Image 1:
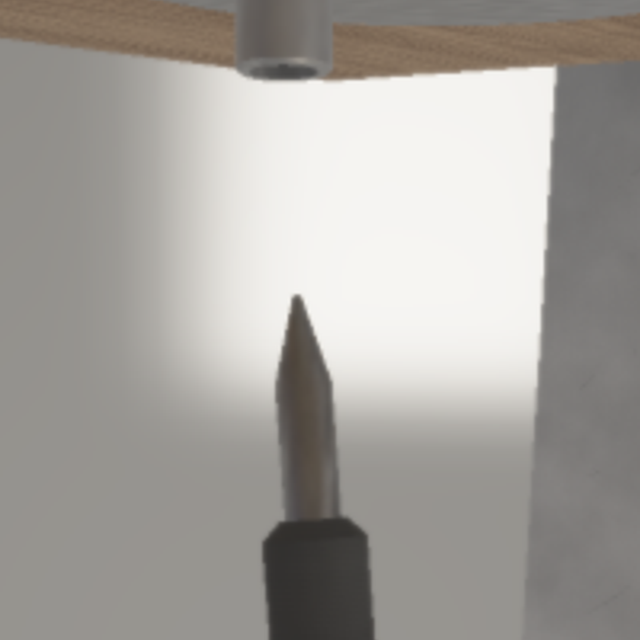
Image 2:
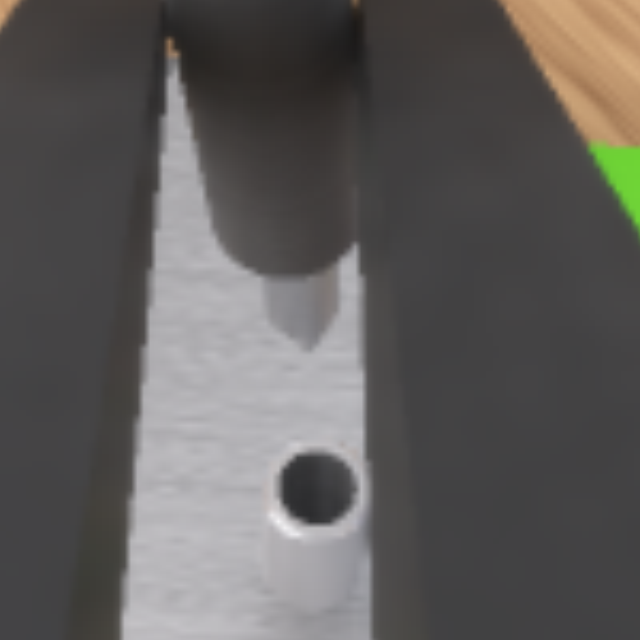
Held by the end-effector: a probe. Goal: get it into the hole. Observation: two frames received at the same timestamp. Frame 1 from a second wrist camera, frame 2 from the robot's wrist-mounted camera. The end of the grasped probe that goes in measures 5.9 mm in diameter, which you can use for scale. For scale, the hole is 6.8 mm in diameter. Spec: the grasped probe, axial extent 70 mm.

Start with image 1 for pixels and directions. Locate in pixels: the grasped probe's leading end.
(296, 294)
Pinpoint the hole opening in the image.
(283, 72)
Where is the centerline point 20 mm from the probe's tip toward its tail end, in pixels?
(311, 493)
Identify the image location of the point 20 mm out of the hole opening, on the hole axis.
(283, 287)
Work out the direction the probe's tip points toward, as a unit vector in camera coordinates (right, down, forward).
[-0.08, -0.99, -0.14]
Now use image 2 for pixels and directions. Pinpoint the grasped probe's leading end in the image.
(309, 346)
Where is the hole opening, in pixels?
(317, 487)
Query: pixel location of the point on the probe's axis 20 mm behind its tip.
(292, 235)
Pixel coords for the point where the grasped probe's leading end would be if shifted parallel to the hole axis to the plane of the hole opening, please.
(302, 451)
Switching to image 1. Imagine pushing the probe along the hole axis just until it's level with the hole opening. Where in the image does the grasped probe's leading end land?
(298, 79)
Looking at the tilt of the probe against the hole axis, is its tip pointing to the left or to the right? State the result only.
Left
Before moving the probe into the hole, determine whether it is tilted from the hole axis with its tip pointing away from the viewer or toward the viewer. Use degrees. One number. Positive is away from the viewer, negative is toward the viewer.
3
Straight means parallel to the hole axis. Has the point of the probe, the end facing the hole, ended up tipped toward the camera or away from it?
Away from it
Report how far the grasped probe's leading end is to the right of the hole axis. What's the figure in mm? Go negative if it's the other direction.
1.4
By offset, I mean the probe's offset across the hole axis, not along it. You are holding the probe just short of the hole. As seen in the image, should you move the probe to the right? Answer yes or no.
No
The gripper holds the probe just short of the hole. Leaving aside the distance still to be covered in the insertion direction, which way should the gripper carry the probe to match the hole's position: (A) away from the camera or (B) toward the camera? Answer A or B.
B
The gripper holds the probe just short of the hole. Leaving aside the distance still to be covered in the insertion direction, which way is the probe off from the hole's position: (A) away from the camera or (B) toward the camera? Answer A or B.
A
